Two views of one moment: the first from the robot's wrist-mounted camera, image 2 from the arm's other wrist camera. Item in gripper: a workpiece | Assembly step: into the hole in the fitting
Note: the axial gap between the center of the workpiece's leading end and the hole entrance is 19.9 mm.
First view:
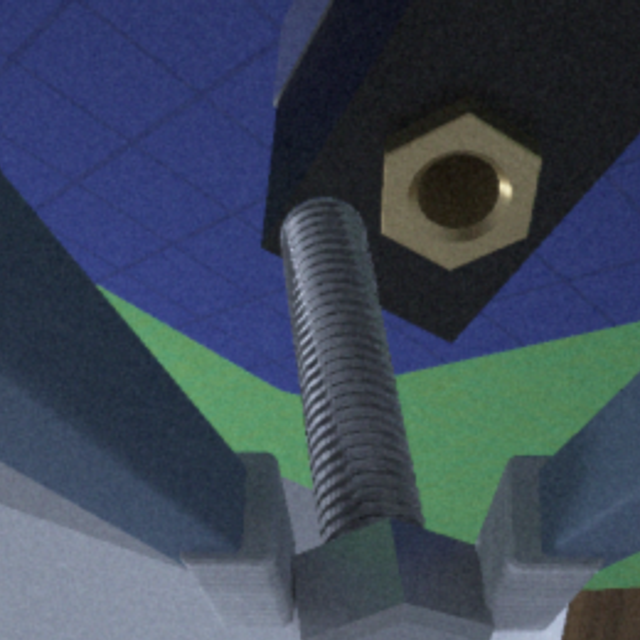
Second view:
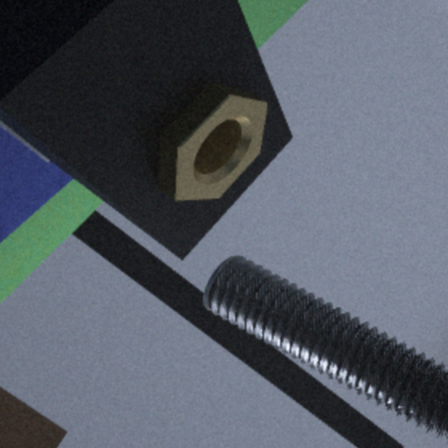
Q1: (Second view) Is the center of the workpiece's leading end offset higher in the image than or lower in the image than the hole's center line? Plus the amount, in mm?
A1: lower, 26.7 mm
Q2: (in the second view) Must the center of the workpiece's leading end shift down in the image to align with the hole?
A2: no
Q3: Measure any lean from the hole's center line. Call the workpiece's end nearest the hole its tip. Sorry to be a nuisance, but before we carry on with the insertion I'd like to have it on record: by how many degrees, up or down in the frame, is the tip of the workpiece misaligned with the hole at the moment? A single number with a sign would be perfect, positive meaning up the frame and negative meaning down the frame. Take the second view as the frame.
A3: -8°
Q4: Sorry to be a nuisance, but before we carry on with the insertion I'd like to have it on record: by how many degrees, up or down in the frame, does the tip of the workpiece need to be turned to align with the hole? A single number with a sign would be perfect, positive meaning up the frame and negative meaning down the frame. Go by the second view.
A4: +8°
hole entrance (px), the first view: (458, 198)
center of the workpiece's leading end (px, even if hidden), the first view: (322, 232)
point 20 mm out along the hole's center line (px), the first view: (463, 261)
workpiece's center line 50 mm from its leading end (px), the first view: (355, 432)
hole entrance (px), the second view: (224, 150)
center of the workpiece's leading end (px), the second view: (223, 281)
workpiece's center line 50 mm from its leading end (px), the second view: (395, 375)
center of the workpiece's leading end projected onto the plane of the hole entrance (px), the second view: (166, 238)
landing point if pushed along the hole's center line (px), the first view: (325, 170)
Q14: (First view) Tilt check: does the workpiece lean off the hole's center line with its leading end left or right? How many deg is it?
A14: left, 8 degrees
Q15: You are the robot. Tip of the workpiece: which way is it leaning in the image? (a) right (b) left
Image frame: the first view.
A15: b
